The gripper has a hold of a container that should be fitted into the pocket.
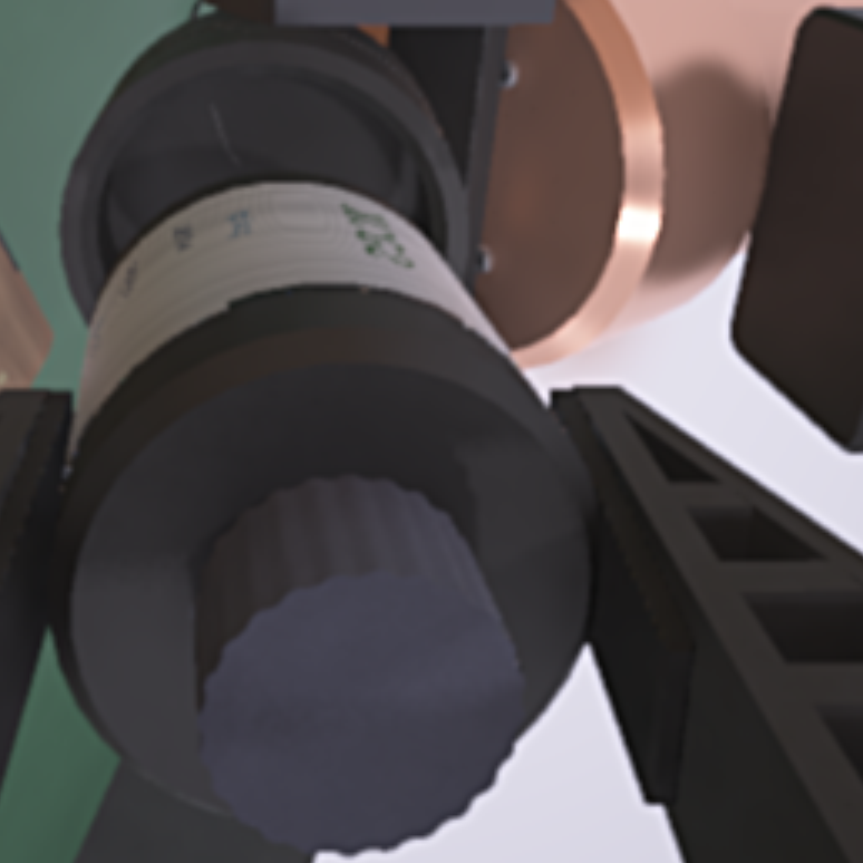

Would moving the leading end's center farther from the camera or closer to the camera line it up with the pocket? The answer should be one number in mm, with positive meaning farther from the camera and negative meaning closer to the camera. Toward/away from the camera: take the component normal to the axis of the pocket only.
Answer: -4.3
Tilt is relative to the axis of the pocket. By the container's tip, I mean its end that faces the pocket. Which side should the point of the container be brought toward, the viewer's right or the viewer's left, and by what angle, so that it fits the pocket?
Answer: The viewer's right, 6.0°
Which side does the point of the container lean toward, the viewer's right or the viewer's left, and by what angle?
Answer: The viewer's left, 6.0°
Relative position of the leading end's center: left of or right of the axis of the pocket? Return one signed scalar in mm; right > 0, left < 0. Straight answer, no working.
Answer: 2.0
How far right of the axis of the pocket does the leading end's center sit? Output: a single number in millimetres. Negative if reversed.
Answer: 2.0
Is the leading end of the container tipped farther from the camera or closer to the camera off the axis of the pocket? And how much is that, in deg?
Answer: farther, 4.5°
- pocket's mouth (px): [263, 242]
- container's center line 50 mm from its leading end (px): [337, 605]
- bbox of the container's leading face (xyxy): [106, 183, 439, 495]
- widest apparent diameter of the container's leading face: 335 px
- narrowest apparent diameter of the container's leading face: 308 px
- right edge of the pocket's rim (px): [432, 248]
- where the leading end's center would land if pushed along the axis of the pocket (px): [276, 271]
